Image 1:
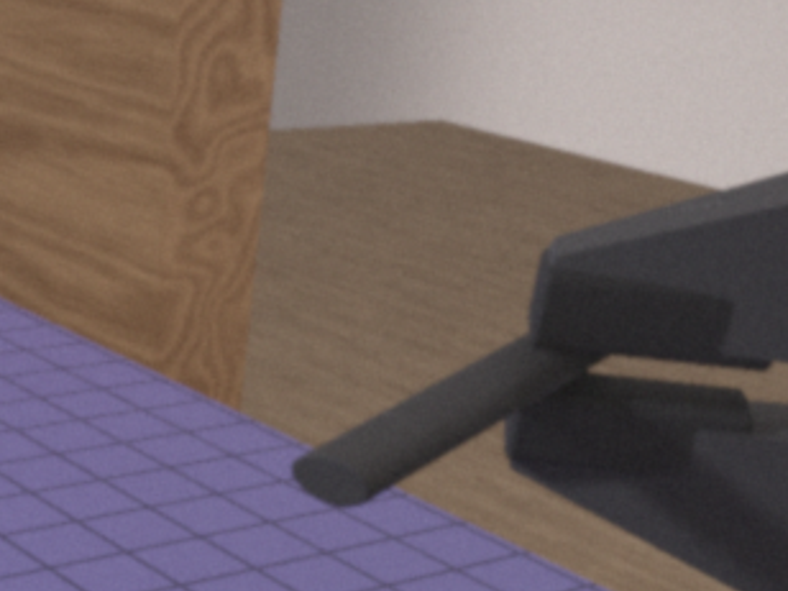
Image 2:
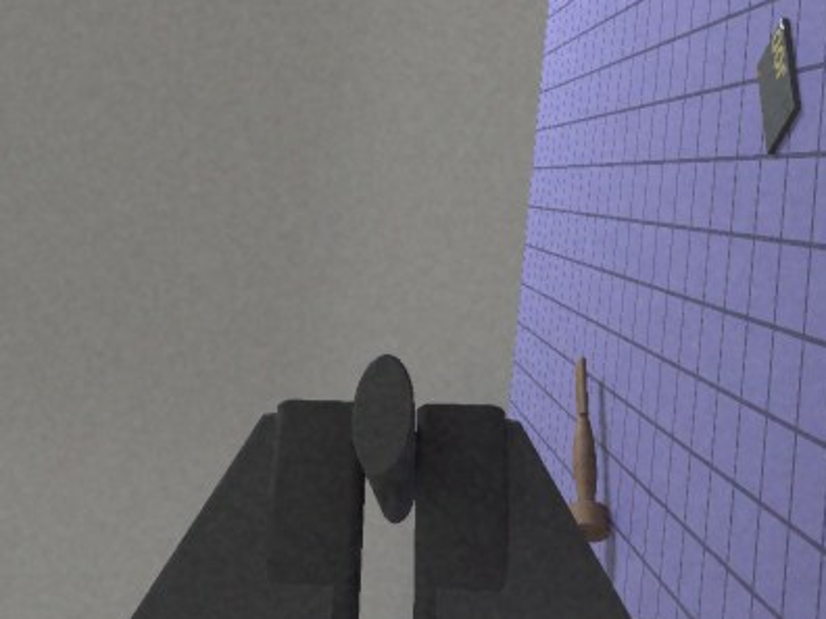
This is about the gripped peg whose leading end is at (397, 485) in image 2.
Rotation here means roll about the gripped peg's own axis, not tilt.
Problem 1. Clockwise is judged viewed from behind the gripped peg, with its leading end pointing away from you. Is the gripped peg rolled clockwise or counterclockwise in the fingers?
clockwise
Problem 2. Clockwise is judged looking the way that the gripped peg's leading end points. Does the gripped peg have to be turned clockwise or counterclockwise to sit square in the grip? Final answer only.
counterclockwise
